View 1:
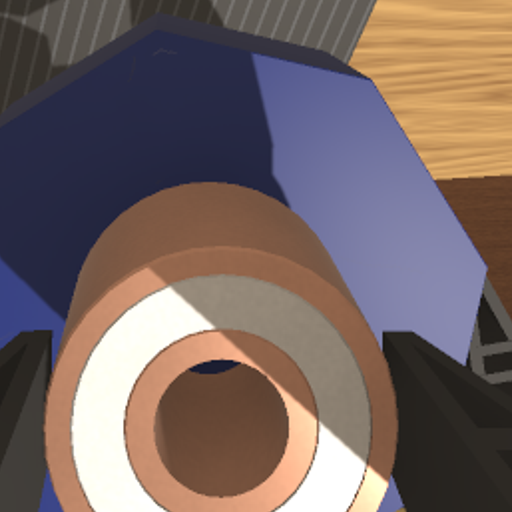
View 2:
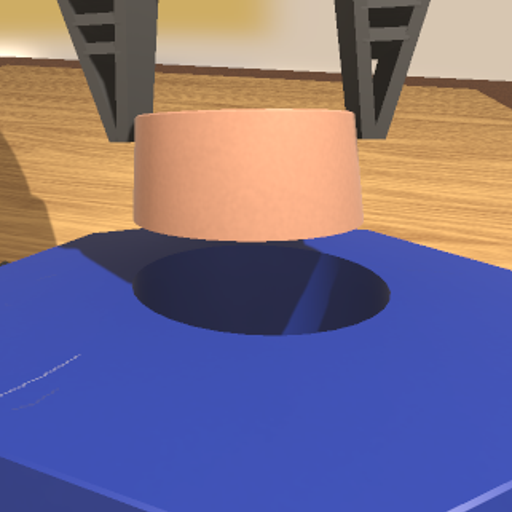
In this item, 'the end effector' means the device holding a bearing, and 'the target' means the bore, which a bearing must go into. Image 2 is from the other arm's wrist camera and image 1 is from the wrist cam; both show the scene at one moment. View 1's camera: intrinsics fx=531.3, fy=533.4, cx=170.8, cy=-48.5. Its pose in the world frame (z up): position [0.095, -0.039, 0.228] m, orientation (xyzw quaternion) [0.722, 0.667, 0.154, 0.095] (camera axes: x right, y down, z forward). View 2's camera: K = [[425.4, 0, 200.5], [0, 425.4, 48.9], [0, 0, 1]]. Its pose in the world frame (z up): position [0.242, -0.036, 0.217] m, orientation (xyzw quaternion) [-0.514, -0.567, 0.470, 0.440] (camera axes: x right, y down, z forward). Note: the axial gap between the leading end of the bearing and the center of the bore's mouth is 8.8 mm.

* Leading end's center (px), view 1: (208, 321)
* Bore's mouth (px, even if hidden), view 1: (215, 311)
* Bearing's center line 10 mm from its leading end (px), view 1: (215, 375)
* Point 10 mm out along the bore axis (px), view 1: (222, 359)
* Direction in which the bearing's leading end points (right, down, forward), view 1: [-0.01, 0.02, 1.00]
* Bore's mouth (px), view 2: (256, 277)
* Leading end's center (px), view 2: (245, 214)
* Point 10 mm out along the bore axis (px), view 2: (254, 213)
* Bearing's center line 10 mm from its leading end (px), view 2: (243, 157)
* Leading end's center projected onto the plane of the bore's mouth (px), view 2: (246, 268)
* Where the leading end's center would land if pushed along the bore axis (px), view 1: (204, 283)
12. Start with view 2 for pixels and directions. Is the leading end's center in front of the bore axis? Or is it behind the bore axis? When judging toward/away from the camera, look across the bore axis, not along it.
Behind
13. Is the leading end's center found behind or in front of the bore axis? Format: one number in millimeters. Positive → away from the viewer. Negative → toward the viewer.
4.7
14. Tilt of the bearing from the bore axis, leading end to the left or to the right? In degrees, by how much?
0 degrees
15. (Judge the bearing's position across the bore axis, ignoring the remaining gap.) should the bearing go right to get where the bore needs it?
yes
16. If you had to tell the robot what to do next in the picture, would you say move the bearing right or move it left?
I'd say move it right.
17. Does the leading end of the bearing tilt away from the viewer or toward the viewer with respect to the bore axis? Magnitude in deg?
Toward, 1 degree
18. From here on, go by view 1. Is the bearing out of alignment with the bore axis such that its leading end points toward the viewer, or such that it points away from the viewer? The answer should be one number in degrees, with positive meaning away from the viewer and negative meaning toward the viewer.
1
